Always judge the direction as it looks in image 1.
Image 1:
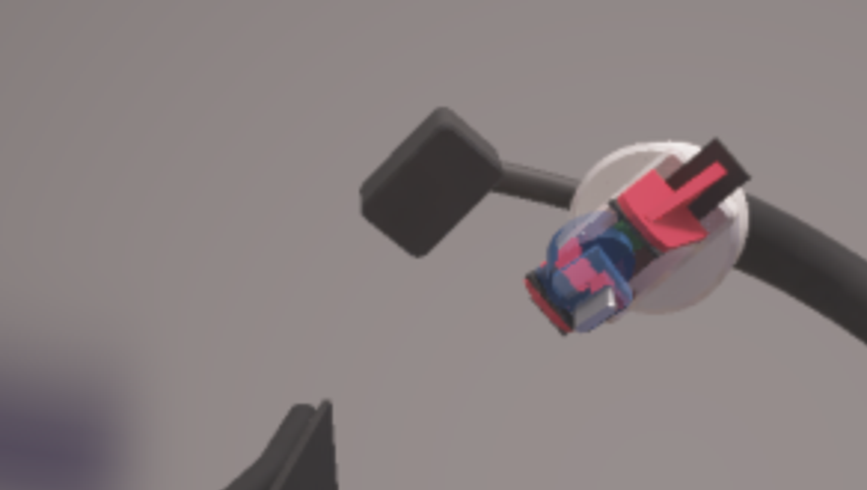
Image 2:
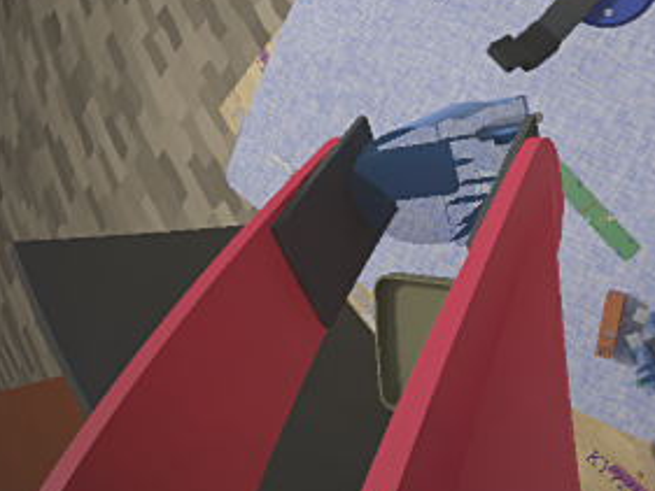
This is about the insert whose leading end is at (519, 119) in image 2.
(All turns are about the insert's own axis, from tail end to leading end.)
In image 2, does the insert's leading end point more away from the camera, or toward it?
away
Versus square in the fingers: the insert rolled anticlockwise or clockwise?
clockwise
